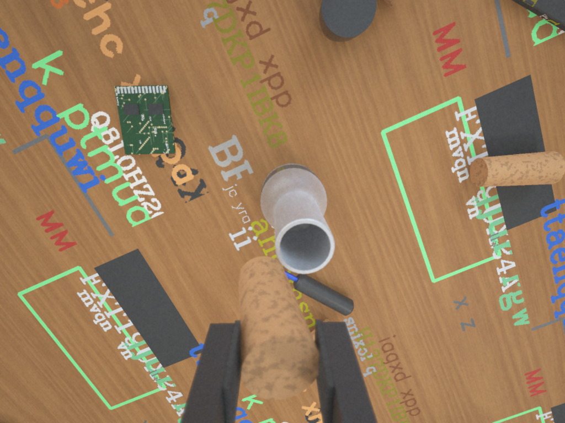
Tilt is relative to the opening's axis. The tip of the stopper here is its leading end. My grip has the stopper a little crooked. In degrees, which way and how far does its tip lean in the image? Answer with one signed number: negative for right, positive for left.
8°
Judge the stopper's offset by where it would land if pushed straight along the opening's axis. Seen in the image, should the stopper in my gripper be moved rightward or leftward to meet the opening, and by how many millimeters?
Rightward, 17.3 mm
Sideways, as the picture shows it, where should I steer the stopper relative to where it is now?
Further right
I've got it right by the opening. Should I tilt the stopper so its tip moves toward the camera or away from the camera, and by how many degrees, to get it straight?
Tip away from the camera, 2°
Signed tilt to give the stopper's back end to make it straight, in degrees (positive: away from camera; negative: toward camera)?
-2°
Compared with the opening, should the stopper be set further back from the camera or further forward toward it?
Further forward
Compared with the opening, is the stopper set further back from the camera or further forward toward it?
Further back
